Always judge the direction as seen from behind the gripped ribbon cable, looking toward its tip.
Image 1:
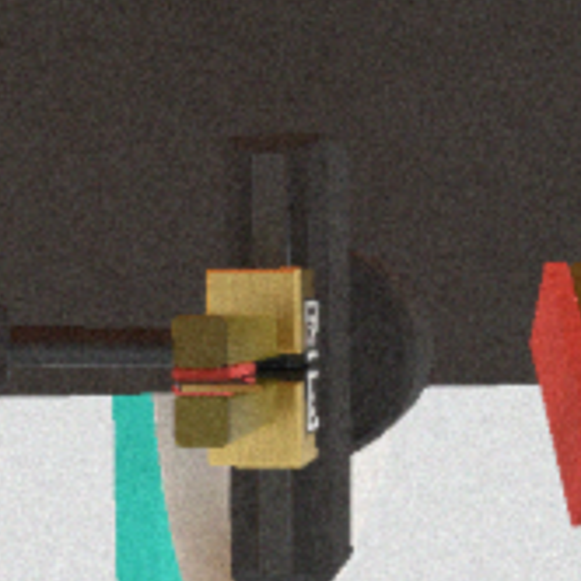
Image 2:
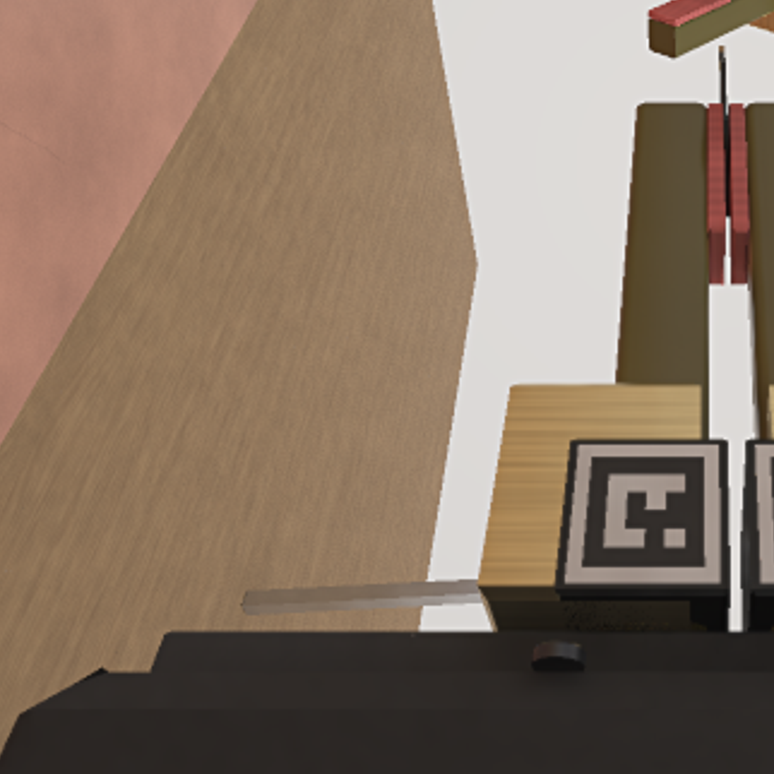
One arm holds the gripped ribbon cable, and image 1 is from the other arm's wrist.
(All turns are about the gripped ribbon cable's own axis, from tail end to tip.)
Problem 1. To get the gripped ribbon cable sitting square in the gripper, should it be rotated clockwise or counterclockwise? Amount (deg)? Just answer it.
1 degree clockwise

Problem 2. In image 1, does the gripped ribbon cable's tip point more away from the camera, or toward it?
toward
